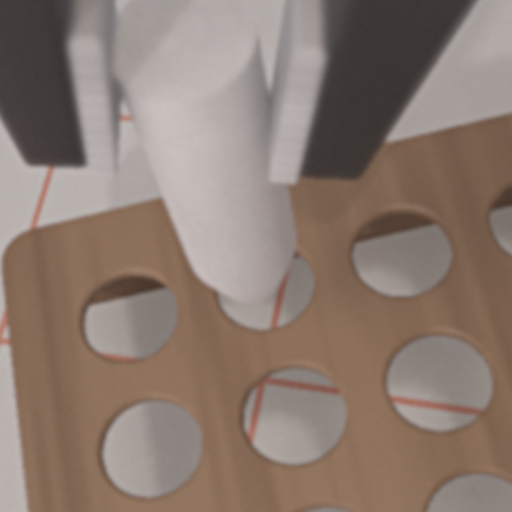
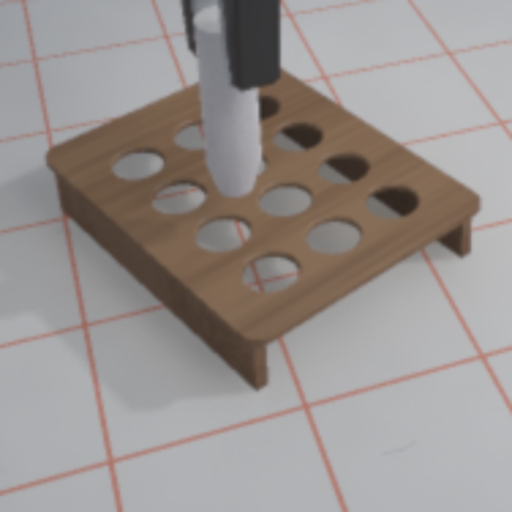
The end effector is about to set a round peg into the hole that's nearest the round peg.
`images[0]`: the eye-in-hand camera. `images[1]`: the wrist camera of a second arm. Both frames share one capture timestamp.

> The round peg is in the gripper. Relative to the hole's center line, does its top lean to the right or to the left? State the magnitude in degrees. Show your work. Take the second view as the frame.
Lower end at (235, 185)
20 mm back along its center line: (230, 107)
If it were straight, that would be at (230, 107)
The difference has a component of 0.0 px to the right
At about 4.89 px/mm, that's 0.0 / 4.89 = 0.0 mm
Its top leans asin(0.0 / 20) = 0° that way
=> 0°
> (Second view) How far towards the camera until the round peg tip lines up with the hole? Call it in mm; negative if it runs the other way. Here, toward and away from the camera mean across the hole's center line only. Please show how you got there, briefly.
The second view: lower end at (235, 185), hole at (222, 231)
The first view: lower end at (250, 271), hole at (264, 282)
Let g be the gap along the axis, d the offset away from the second view's camera, and s the offset to the right in the second view
s ≈ 3.6 mm
In the second view it looks 9.2 mm out along the axis: 0.78 g + 0.63 d - 0.01 s = 9.2
In the first view it looks 1.7 mm out along the axis: 0.44 g - 0.51 d - 0.74 s = 1.7
Solving: g = 11.1 mm, d = 1.0 mm
=> +1.0
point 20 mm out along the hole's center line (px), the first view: (242, 202)
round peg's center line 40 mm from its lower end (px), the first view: (184, 48)
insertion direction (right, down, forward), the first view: [0.14, 0.40, 0.91]
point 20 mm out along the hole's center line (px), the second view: (216, 156)
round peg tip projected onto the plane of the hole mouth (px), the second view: (238, 226)
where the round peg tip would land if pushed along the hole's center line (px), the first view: (261, 310)
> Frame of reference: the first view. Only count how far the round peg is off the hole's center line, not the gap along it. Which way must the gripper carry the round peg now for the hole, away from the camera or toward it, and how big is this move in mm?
Away from the camera, 3.5 mm.
